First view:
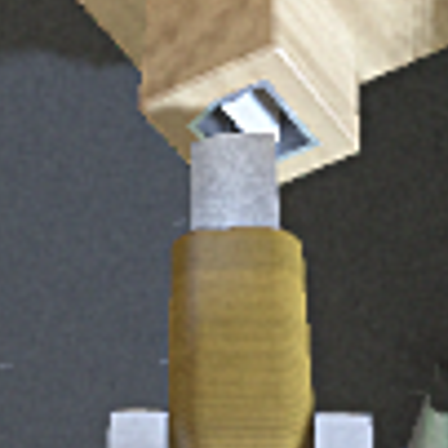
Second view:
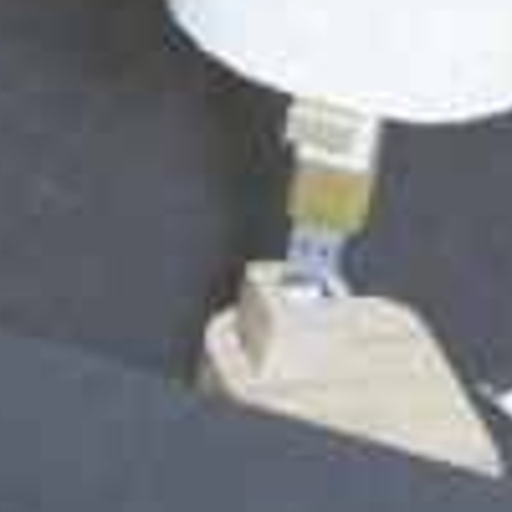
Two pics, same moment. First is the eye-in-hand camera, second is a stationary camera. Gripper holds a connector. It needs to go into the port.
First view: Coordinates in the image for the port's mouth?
[250, 130]
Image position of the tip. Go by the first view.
[232, 161]
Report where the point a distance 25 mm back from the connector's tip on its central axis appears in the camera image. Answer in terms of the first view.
[239, 419]
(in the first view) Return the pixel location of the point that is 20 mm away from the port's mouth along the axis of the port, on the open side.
[250, 317]
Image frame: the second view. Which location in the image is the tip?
[312, 263]
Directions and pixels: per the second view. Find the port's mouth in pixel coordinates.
[302, 286]
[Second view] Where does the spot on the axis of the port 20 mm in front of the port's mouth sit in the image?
[326, 193]
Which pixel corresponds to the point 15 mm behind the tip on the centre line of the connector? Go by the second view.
[328, 194]
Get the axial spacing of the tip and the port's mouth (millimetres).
4.3 mm
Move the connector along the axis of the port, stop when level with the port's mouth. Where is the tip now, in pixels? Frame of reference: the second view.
[307, 282]
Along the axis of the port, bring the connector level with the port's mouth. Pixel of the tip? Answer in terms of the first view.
[233, 125]
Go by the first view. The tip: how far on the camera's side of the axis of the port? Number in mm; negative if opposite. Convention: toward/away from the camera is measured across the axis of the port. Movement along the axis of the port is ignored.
0.6
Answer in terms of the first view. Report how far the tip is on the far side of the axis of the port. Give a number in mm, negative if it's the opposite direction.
-0.6
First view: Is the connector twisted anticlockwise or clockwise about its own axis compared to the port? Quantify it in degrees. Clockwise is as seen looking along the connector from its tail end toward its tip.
Clockwise, 31.8°
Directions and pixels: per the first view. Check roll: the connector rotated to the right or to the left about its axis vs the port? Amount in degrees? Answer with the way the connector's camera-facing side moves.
Right, 31.8°
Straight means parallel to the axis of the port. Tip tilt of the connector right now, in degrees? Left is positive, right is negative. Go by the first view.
+1.9°
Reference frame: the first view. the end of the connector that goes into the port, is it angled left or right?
left
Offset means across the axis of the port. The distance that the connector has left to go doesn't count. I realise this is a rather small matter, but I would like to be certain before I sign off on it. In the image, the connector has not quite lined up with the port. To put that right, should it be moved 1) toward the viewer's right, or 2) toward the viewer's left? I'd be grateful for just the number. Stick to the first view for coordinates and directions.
1
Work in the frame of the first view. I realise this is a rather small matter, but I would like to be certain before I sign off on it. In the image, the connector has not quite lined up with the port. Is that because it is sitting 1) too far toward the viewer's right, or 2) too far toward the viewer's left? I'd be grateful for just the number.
2
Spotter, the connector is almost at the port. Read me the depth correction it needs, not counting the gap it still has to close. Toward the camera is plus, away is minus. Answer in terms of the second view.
+1.6 mm
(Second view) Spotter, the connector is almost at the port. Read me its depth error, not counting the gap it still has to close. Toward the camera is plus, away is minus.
-1.6 mm
